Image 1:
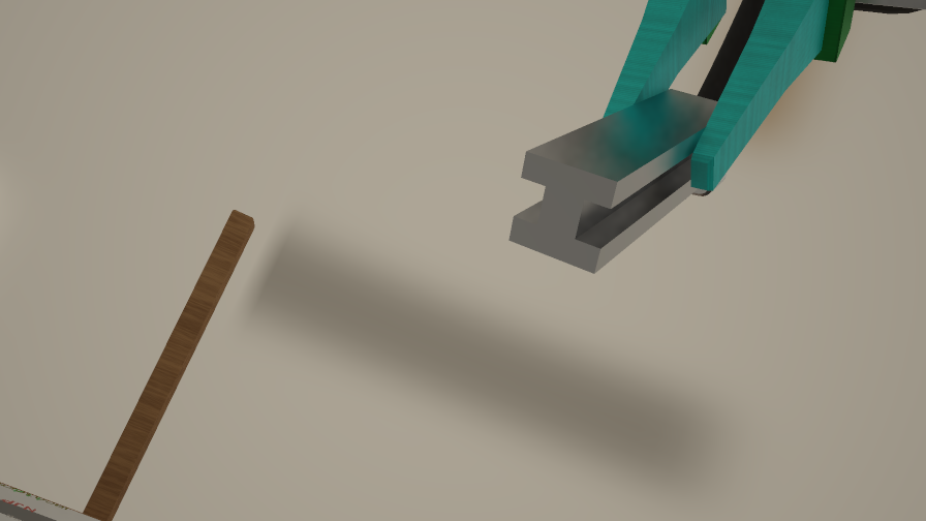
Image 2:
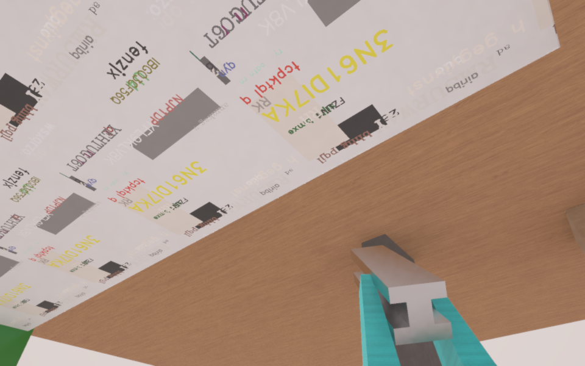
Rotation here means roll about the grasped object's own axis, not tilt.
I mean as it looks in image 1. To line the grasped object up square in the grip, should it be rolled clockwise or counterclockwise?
Counterclockwise
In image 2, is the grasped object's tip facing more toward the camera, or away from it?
Away
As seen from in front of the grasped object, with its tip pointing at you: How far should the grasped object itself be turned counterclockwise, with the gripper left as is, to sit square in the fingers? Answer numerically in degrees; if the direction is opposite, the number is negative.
6
